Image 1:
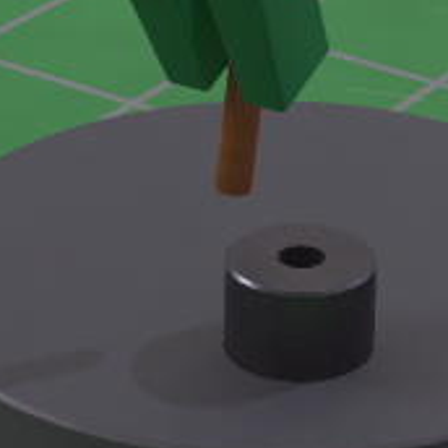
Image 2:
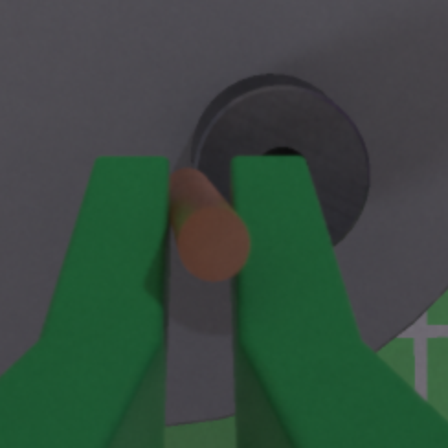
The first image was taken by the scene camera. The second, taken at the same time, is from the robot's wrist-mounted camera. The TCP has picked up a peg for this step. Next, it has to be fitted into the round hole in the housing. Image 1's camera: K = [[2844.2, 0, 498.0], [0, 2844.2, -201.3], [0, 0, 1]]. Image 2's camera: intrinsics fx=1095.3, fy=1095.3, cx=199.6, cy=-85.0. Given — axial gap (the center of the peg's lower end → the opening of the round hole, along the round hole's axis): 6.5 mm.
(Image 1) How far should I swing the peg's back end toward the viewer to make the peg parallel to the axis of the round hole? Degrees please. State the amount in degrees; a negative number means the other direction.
4.5
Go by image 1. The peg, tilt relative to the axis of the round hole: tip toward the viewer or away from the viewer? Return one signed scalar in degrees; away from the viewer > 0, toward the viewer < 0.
-4.5
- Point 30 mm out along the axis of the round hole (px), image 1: (307, 34)
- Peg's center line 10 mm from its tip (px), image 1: (241, 113)
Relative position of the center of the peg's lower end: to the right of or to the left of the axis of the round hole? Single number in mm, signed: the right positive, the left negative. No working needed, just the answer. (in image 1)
-8.7
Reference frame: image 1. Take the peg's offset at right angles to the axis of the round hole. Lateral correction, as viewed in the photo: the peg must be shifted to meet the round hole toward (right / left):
Right
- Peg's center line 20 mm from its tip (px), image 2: (198, 214)
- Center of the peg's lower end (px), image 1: (232, 188)
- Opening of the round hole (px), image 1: (301, 256)
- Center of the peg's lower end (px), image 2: (187, 192)
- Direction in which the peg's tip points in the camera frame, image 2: [-0.06, 0.16, 0.99]
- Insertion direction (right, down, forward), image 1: [-0.05, 0.95, 0.32]
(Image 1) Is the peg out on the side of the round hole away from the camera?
Yes
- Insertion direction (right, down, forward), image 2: [-0.03, 0.04, 1.00]
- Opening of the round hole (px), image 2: (282, 175)
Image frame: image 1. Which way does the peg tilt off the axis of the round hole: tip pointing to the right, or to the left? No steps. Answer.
Left
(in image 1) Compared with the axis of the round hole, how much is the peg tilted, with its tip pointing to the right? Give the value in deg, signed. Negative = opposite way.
-5.2
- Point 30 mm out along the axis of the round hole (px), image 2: (321, 249)
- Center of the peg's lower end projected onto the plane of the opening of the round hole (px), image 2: (186, 179)
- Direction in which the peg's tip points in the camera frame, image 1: [-0.13, 0.96, 0.24]
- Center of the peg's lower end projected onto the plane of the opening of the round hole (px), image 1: (231, 235)
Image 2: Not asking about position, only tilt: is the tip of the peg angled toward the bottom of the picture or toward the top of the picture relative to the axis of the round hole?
Down
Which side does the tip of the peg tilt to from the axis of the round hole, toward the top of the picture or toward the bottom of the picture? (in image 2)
Down
